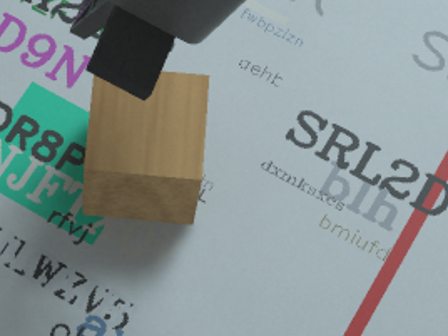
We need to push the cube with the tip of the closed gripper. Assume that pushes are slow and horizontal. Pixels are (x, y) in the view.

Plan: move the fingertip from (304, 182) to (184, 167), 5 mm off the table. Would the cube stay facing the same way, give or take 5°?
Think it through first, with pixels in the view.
In the view, it goes mostly left.
The center of mass is at (144, 146). Projected to the push's height, it's at (142, 163).
The push's line passes through the center of mass.
Pushing left, through the center of mass, slides it with almost no turn.
Answer: Yes
